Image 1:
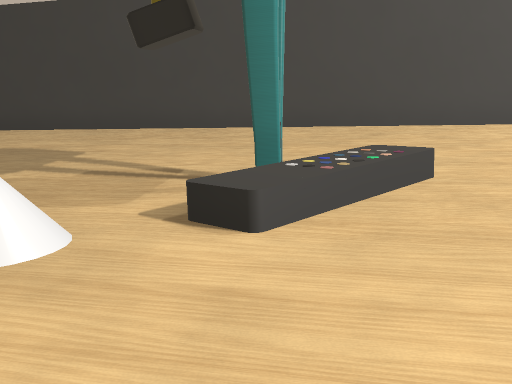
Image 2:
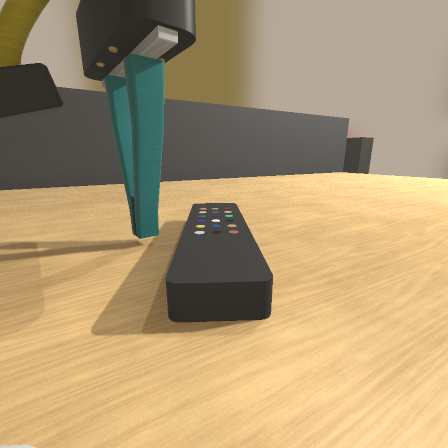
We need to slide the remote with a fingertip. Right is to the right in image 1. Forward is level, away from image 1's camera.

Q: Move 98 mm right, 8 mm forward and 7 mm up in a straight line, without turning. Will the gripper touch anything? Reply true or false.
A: true
